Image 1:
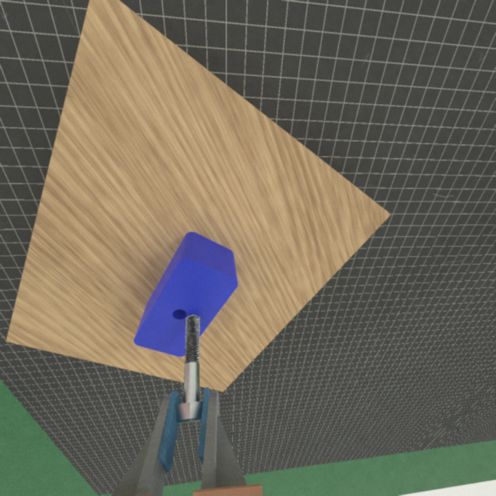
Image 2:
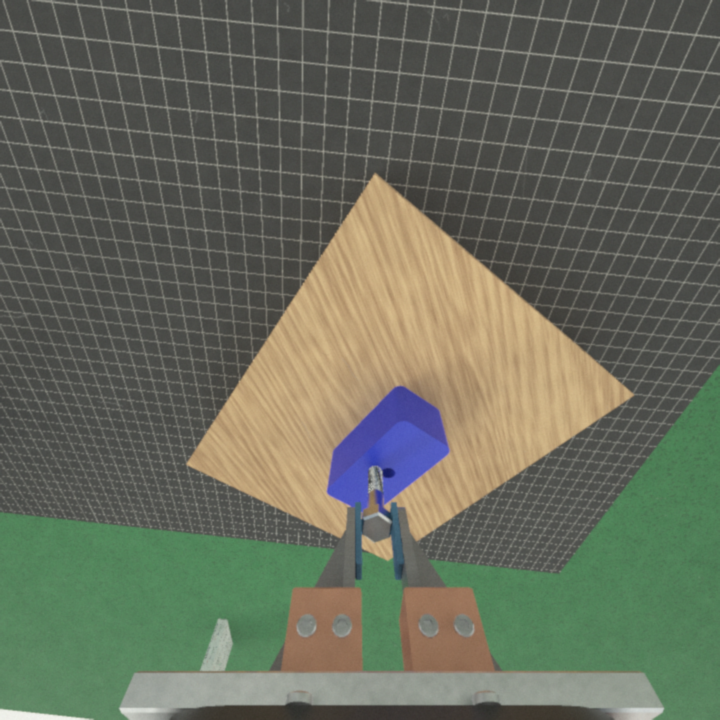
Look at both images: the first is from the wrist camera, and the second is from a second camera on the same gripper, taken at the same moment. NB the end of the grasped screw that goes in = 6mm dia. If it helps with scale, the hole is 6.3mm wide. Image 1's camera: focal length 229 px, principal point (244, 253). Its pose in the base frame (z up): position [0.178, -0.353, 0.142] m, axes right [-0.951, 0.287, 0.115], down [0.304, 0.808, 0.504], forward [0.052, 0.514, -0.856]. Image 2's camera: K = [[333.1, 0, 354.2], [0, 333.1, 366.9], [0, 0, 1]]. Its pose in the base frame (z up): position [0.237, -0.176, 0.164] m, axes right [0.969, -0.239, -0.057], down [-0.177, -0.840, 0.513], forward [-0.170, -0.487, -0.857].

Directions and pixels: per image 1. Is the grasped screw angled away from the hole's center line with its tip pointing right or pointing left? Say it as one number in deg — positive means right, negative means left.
-5
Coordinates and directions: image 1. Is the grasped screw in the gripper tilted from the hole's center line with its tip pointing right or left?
left
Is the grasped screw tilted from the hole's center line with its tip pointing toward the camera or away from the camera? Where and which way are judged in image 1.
toward
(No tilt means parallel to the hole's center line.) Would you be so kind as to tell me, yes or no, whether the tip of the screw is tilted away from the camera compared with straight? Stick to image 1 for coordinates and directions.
No
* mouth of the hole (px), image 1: (179, 314)
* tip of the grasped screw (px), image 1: (192, 317)
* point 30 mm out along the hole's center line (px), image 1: (168, 380)
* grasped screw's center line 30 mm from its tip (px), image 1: (191, 395)
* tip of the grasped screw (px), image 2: (375, 472)
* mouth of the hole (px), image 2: (388, 473)
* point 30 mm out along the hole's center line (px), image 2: (390, 540)
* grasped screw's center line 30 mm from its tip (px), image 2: (376, 514)
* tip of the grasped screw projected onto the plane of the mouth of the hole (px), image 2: (375, 469)
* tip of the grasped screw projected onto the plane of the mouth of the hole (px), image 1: (193, 315)
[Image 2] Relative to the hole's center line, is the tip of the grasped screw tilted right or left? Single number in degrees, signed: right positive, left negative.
-1
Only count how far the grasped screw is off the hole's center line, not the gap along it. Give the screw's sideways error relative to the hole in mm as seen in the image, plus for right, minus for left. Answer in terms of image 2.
-6 mm
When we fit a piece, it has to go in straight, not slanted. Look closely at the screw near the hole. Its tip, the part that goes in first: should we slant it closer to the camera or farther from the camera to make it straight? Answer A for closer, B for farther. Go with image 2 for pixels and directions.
A
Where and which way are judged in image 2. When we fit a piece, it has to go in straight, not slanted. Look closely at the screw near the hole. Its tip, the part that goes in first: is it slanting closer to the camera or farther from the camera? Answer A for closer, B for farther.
B
